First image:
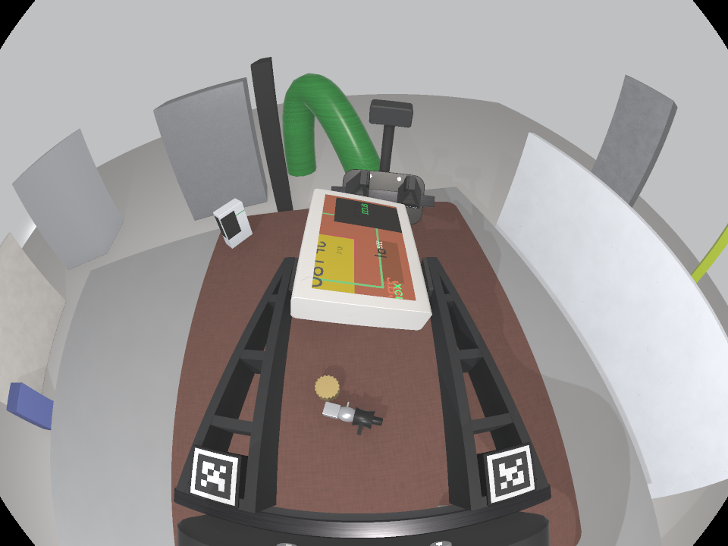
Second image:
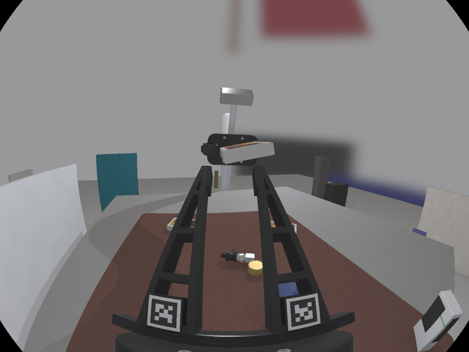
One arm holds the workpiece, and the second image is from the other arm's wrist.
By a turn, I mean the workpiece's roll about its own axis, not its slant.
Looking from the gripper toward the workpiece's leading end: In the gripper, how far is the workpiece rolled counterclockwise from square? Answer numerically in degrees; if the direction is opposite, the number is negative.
-13
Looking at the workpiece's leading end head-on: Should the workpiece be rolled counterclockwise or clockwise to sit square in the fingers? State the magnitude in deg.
13 degrees clockwise
